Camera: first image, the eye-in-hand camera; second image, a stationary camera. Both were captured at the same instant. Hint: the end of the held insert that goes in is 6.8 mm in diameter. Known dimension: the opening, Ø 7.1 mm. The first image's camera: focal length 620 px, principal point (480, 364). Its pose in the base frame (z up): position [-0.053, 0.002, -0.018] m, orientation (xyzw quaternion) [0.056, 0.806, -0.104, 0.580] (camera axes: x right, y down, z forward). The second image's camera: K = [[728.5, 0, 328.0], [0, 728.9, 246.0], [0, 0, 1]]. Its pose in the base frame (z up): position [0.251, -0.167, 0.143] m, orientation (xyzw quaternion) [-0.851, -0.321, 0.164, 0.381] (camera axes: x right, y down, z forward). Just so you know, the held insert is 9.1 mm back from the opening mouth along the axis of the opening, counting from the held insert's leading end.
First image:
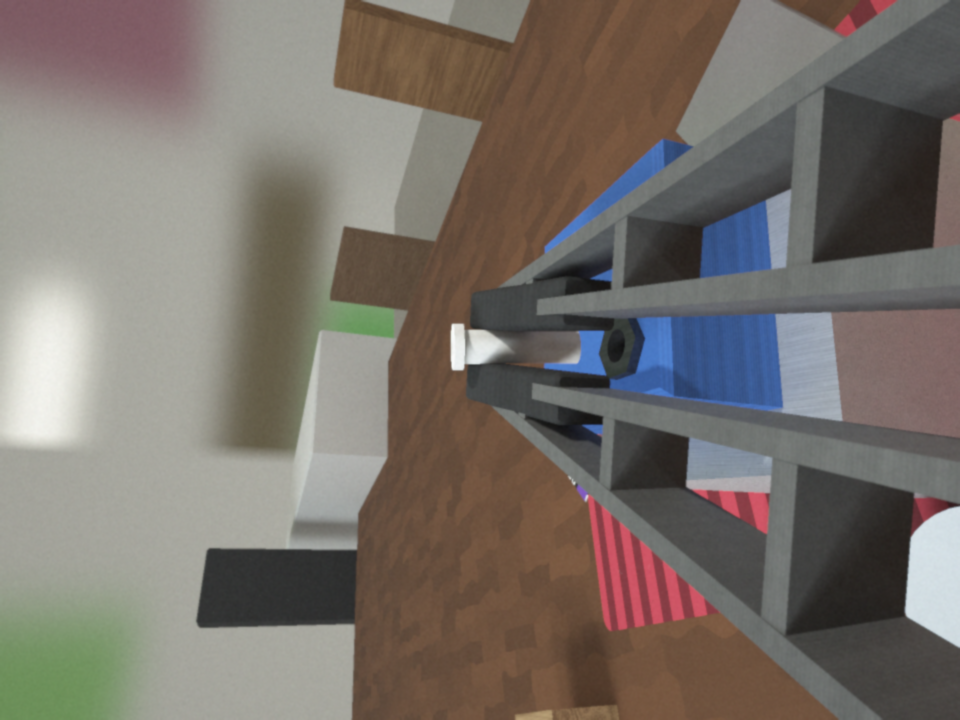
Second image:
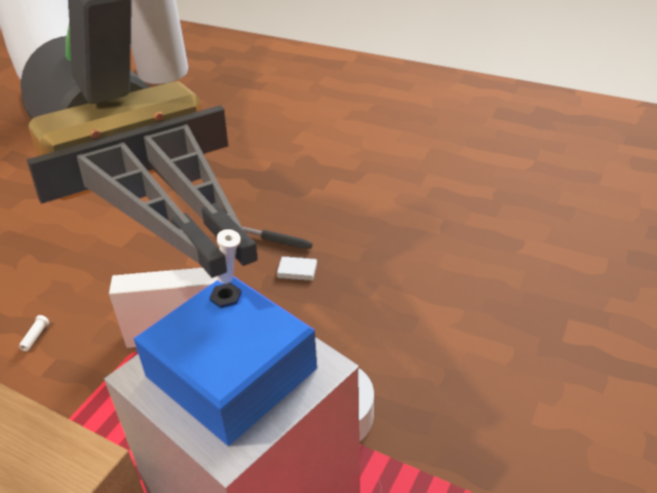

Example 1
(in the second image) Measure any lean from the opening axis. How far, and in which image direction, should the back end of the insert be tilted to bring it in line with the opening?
10° to the left

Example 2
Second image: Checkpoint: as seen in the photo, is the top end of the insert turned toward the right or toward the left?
right

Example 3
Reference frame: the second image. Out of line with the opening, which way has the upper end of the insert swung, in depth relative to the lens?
Toward the lens

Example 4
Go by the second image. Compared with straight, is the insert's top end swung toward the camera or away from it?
The top end is swung toward the camera.
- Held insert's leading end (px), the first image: (576, 346)
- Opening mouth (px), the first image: (616, 345)
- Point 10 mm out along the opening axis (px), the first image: (572, 340)
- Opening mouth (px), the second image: (225, 293)
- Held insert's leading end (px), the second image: (224, 277)
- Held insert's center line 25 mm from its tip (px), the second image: (228, 238)
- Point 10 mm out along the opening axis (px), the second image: (222, 277)
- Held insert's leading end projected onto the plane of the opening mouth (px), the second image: (227, 292)
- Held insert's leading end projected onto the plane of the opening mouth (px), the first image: (615, 351)

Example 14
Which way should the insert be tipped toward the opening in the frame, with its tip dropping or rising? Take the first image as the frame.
dropping

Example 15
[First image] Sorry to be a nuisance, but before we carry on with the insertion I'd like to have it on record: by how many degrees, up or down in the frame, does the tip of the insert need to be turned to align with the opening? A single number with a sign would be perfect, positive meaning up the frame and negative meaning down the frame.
-7°
